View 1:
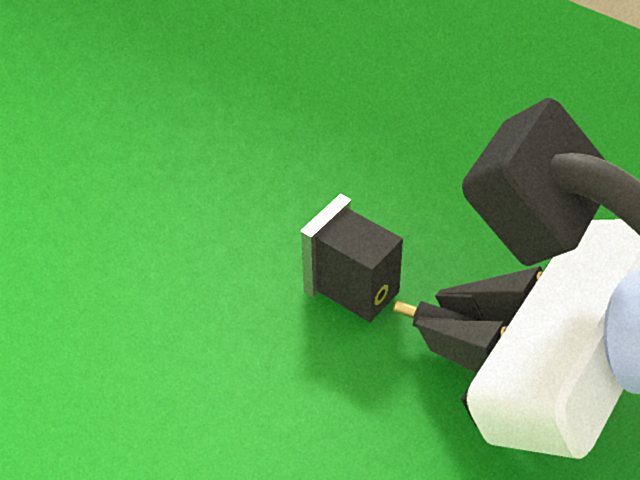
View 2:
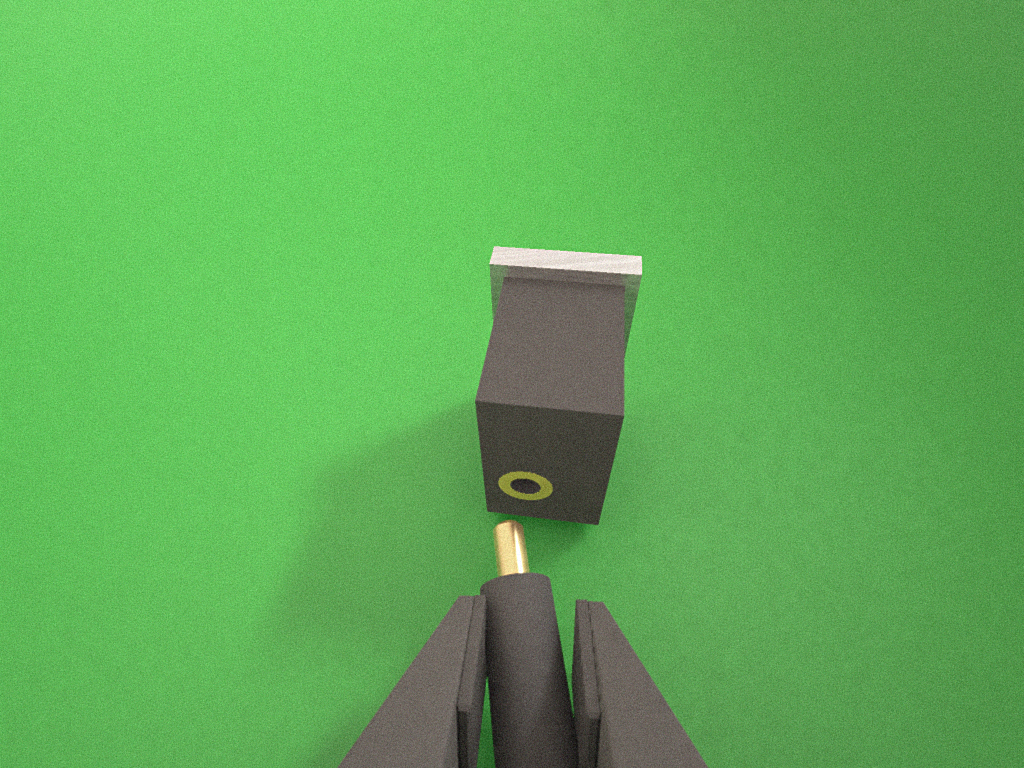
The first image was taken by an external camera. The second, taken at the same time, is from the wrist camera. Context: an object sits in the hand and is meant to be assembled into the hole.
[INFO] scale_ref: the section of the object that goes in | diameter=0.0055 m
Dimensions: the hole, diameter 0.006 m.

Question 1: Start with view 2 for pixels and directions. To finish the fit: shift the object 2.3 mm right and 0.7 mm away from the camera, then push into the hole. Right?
No. Swing the object's tail end 15° left, pivoting on its leading end. Then make that move, and slide it straight in.
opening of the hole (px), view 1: (381,294)
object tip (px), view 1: (394,305)
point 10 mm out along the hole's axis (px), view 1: (399,305)
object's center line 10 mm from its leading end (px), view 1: (415,312)
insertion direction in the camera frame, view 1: [-0.78, -0.45, 0.43]
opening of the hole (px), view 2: (525,486)
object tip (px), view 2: (507,524)
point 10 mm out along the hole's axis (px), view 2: (518,534)
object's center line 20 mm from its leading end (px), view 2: (522,643)
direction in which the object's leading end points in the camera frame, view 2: [-0.12, -0.76, 0.63]
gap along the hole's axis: 8.8 mm
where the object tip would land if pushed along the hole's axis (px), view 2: (514,482)
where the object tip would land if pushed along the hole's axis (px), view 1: (378,296)
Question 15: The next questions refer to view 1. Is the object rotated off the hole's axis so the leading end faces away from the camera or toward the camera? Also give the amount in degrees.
10° toward
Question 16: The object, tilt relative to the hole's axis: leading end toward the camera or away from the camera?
toward
